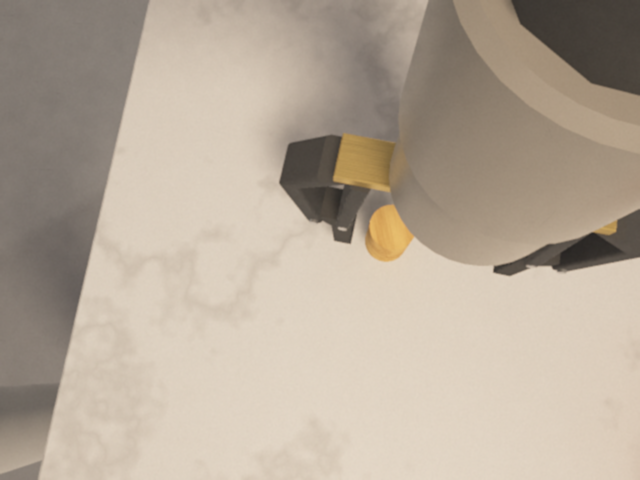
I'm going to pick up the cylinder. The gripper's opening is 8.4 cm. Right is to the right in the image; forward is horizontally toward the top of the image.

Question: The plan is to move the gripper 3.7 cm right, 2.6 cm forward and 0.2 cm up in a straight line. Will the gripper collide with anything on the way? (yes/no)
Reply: yes
